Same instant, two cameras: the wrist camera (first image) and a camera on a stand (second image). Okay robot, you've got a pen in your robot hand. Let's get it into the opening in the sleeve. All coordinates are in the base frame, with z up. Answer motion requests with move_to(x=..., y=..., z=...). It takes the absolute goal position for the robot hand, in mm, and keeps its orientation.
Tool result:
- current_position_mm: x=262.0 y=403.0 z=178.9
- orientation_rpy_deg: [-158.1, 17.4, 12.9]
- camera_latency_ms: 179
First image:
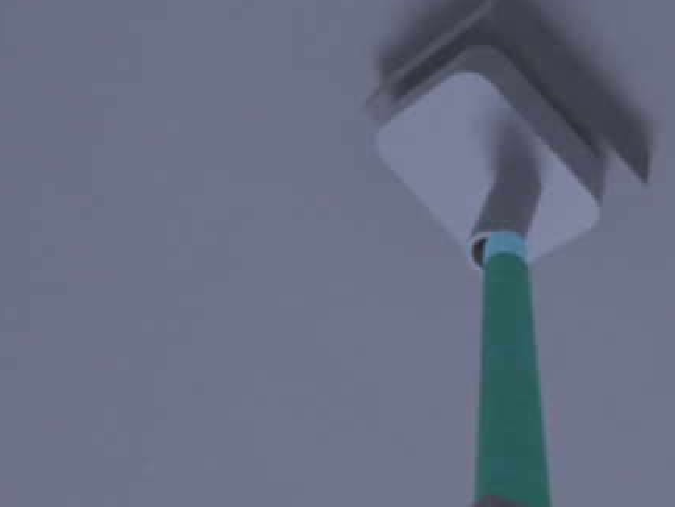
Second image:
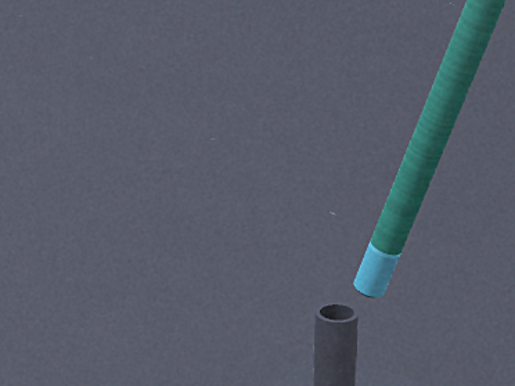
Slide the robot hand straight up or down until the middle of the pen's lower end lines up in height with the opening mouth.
move_to(x=262.0, y=403.0, z=171.7)
